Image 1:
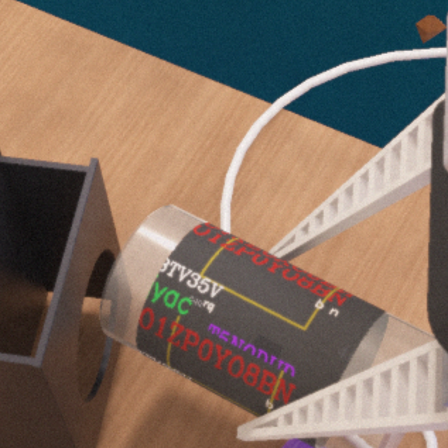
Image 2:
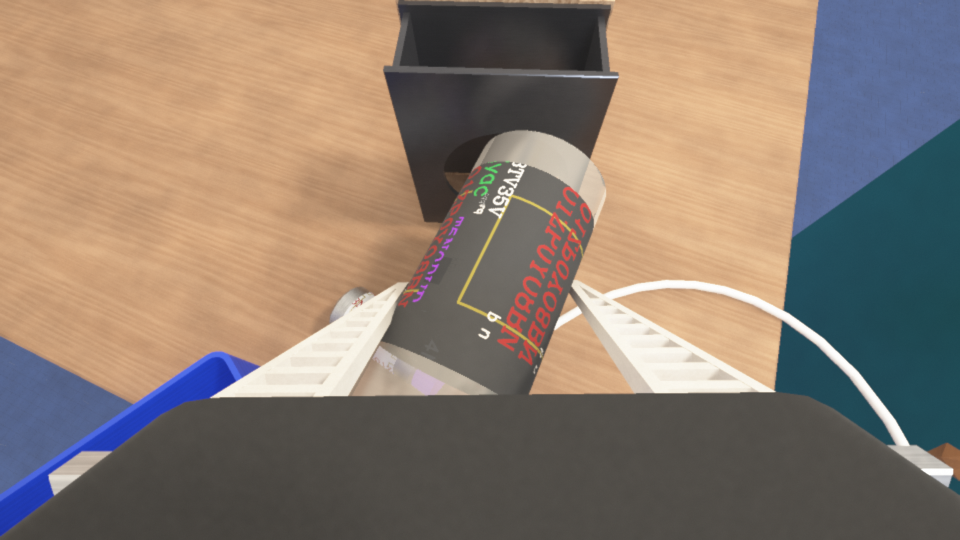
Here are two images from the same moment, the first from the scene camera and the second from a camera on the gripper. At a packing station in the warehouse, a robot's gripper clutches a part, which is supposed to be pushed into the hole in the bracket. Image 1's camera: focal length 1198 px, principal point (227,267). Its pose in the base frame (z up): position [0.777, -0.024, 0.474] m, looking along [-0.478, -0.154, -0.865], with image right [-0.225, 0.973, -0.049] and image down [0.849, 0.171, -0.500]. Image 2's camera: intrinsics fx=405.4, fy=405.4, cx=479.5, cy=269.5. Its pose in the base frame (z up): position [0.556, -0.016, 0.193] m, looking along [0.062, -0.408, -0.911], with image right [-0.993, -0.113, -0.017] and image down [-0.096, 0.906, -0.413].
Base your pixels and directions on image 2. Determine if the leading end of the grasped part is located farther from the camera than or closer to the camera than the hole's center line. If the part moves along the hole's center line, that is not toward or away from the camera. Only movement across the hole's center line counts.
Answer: closer

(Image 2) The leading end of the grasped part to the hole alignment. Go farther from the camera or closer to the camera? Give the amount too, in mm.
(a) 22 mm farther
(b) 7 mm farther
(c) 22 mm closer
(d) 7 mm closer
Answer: a
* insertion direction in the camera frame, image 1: [-0.98, -0.12, 0.13]
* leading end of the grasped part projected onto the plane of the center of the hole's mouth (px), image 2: (542,149)

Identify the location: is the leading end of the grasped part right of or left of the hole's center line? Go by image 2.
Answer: right
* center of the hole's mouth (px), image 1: (98,325)
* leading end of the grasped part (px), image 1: (138,268)
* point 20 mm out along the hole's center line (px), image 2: (503,208)
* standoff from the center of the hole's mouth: 17 mm
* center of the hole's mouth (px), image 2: (505,177)
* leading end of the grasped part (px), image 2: (542,177)
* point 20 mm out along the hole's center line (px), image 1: (142,331)
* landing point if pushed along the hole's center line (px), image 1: (99,264)
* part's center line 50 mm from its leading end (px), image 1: (239,321)
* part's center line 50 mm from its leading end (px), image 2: (501,264)
